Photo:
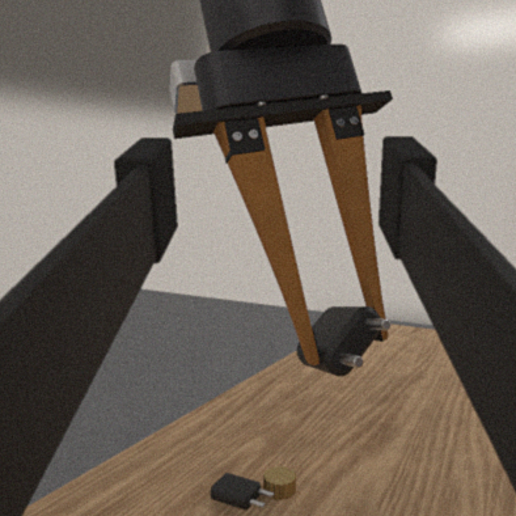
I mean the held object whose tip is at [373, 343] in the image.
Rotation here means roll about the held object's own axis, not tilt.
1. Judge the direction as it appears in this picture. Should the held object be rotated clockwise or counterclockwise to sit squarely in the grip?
Clockwise
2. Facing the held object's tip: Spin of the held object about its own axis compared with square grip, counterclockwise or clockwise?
Counterclockwise
